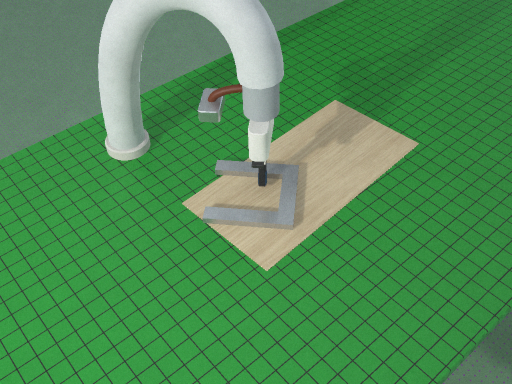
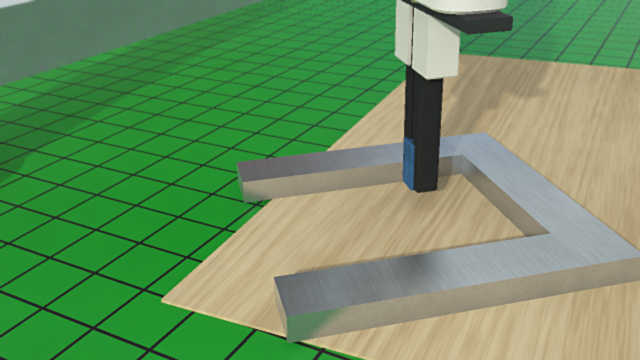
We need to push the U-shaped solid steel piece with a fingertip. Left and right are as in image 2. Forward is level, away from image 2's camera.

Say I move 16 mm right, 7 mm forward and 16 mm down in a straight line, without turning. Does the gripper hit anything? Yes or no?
Yes
